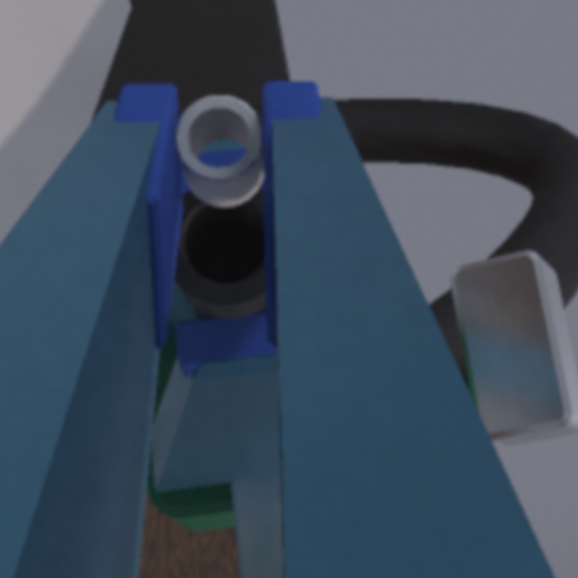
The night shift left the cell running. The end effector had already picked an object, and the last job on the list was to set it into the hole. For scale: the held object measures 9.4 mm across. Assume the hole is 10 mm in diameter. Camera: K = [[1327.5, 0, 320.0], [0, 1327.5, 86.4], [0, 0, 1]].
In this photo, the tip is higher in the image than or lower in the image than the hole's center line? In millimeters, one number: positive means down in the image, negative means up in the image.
-8.0
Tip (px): (224, 167)
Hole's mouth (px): (226, 240)
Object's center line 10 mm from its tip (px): (221, 148)
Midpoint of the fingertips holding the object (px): (222, 148)
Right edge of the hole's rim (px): (268, 241)
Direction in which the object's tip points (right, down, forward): [-0.03, 0.27, 0.96]
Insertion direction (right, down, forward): [-0.03, 0.27, 0.96]
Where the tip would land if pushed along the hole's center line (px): (225, 174)
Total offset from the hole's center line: 8.0 mm
